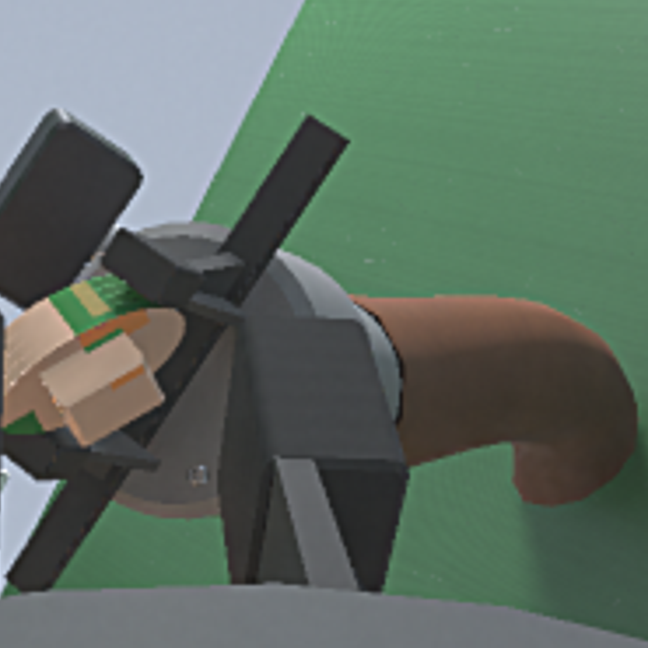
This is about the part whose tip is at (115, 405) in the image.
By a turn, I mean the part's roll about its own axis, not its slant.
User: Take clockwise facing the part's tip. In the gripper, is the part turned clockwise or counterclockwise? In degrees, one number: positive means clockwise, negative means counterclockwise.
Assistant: 30

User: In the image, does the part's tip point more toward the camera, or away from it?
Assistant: Toward
